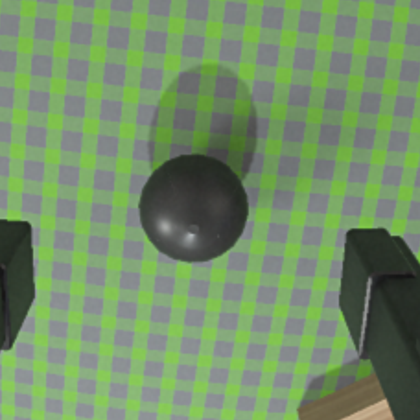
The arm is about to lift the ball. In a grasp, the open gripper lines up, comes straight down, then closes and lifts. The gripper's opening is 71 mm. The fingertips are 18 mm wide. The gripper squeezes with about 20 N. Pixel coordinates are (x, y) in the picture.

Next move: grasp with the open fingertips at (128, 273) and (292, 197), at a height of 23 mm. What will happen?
It's held firmly, and lifts cleanly.
